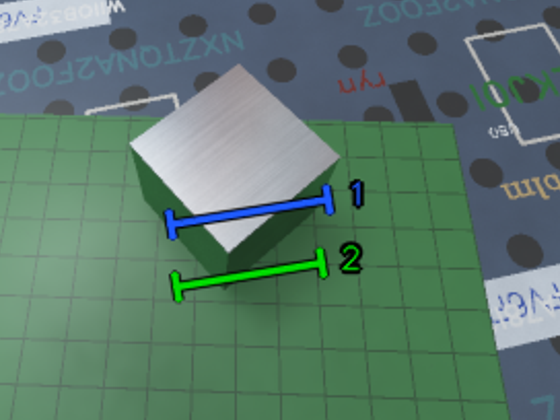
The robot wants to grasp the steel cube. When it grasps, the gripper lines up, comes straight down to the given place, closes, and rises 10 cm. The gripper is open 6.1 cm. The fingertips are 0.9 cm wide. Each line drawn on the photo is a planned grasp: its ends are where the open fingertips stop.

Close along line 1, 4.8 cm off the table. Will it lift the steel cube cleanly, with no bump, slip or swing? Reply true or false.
false
